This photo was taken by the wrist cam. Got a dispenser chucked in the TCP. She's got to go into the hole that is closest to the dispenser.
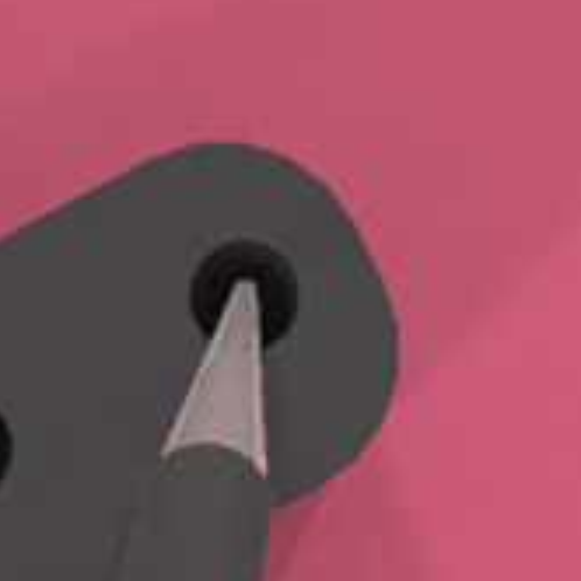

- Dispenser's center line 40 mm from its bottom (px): (194, 570)
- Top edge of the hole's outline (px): (244, 240)
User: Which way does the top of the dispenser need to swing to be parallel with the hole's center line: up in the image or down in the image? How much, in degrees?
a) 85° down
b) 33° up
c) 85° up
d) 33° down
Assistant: b
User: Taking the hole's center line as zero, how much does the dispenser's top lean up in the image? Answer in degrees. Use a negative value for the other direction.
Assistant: -33
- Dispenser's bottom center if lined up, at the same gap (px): (245, 290)
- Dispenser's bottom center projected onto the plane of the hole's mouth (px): (244, 296)
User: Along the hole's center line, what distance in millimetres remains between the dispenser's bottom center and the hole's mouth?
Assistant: Can't tell exactly when looking along the axis: probably 0 to 13 mm. A side view would settle it.
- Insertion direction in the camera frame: [0.01, -0.10, 1.00]
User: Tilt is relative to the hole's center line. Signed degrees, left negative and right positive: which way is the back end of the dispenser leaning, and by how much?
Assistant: -6°
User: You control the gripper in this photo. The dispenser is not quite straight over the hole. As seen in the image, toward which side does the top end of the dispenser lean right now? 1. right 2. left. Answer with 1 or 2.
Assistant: 2
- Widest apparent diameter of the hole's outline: 113 px
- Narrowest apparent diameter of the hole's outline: 110 px
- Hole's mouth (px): (244, 296)
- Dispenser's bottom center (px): (245, 290)
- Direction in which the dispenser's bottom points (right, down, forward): [0.11, -0.63, 0.77]
